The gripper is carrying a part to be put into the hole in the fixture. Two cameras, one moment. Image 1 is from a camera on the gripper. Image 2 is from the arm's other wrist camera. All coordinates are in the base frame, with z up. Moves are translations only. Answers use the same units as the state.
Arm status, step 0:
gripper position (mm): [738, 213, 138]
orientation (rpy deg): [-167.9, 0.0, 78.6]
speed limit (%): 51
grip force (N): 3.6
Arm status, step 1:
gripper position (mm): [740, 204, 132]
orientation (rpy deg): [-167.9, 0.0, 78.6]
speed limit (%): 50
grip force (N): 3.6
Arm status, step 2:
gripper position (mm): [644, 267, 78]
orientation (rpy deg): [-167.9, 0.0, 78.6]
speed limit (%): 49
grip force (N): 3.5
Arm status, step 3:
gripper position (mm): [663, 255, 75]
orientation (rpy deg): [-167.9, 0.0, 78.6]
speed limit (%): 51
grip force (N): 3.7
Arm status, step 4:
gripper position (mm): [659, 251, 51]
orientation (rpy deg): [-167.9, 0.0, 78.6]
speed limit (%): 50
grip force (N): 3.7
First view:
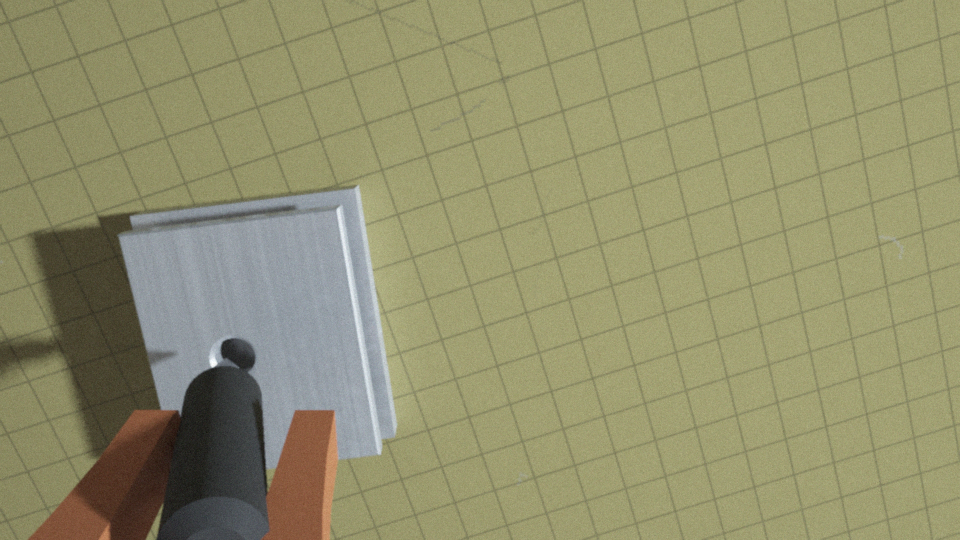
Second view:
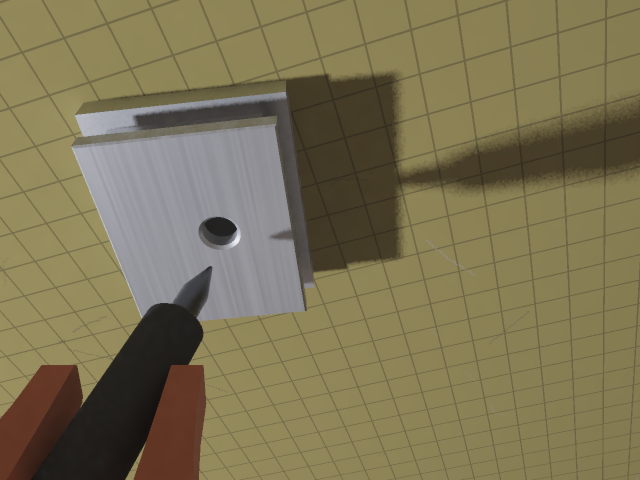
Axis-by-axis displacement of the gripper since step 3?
[-4, -4, -24]
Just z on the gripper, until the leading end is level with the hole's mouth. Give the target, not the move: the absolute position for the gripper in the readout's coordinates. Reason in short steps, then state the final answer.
Now at [659, 251, 51]
Move by [0, 0, -8]
x: 659 + 0 = 659
y: 251 + 0 = 251
z: 51 - 8 = 43
Final answer: [659, 251, 43]
